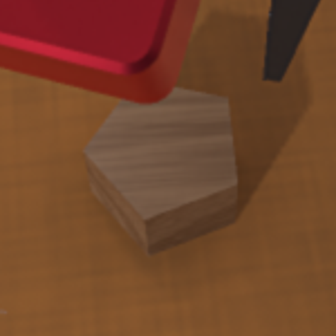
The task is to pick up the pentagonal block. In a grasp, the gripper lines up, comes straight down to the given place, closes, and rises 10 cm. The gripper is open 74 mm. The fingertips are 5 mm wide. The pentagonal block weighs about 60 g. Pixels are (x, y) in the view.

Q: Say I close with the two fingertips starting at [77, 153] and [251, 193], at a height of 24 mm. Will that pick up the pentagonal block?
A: Yes.
